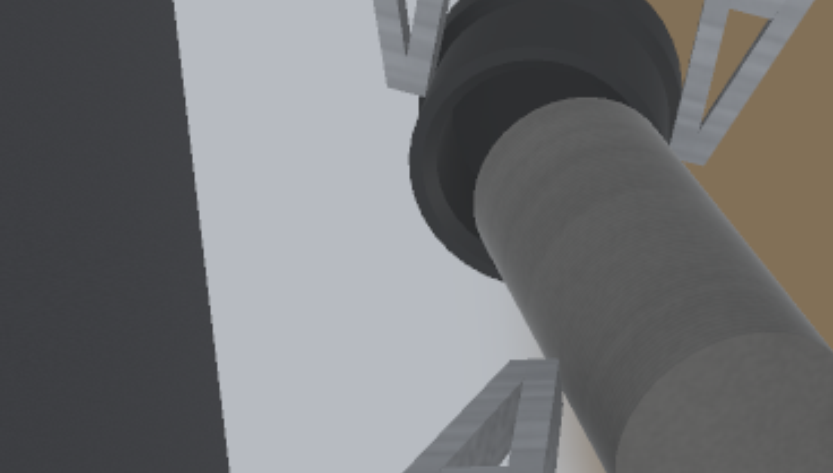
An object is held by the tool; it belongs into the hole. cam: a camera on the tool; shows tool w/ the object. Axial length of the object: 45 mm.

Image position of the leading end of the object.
(574, 193)
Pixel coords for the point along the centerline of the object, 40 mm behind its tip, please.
(716, 409)
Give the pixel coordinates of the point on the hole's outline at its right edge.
(640, 191)
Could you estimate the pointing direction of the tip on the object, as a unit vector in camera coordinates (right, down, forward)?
[-0.36, -0.55, 0.75]
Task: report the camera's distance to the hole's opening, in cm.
17.3 cm
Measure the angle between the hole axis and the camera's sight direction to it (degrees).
23.1°
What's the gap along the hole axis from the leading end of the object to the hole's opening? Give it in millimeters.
8.5 mm
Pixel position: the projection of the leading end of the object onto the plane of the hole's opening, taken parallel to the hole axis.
(579, 162)
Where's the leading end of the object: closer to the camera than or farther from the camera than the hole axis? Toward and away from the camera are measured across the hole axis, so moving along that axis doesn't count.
Closer
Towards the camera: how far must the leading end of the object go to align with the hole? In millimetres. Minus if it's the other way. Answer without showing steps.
-2.0
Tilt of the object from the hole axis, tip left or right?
Left
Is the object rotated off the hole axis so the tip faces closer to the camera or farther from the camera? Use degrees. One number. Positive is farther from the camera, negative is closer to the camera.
-1.1
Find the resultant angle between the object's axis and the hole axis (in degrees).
21.0°
